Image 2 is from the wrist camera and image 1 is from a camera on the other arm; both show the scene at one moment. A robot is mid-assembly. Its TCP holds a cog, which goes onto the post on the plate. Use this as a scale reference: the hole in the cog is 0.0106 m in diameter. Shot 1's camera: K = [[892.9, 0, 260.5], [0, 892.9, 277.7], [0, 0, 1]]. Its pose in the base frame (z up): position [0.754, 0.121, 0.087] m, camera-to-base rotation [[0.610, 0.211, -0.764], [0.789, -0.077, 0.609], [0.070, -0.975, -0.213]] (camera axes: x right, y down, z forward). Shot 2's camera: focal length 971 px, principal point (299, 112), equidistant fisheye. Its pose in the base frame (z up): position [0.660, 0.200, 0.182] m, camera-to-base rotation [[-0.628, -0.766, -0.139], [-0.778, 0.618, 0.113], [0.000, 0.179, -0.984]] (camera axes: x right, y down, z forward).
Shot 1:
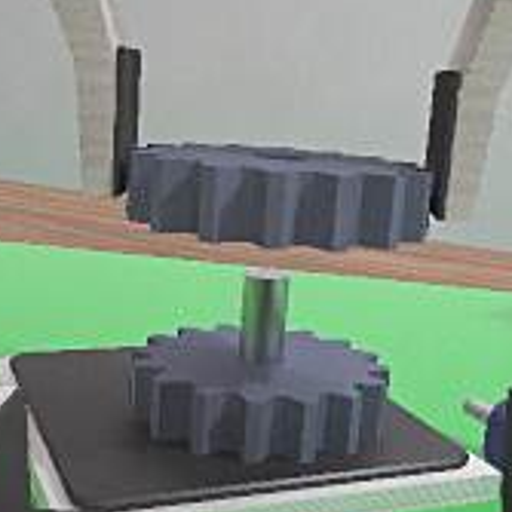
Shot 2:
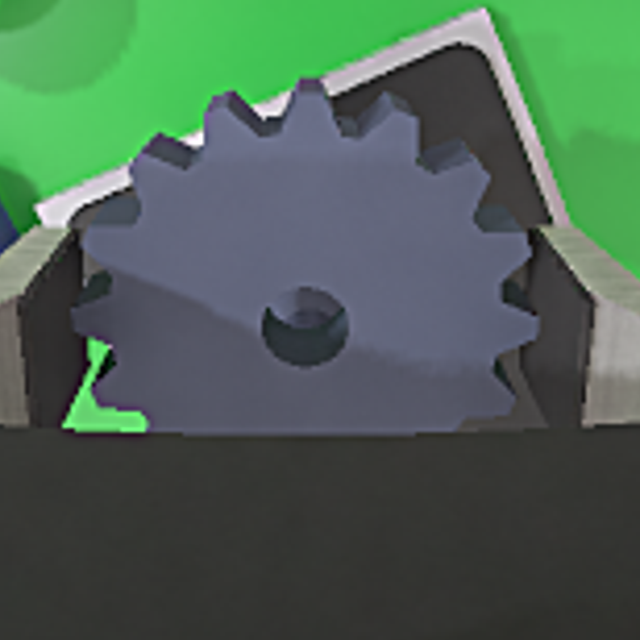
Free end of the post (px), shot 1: (267, 273)
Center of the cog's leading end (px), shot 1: (276, 223)
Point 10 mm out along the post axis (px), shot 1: (270, 228)
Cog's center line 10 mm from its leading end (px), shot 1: (280, 170)
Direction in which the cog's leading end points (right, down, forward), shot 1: [-0.07, 0.97, 0.21]
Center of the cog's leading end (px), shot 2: (304, 291)
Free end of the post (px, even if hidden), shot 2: (310, 386)
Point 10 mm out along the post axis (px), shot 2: (311, 417)
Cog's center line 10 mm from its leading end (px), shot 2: (305, 320)
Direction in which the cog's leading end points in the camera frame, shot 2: [0.00, -0.18, 0.98]
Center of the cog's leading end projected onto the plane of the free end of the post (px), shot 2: (304, 256)
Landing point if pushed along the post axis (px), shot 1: (270, 296)
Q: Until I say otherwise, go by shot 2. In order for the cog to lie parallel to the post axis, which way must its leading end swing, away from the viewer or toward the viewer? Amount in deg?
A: 0°
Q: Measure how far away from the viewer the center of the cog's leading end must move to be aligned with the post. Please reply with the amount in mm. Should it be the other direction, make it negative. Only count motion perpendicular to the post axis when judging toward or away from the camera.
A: +21.5
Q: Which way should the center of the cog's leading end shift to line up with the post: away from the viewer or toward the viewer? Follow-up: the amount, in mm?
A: Away, 21.5 mm
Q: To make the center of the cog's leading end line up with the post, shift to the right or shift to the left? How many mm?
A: Right, 0.5 mm
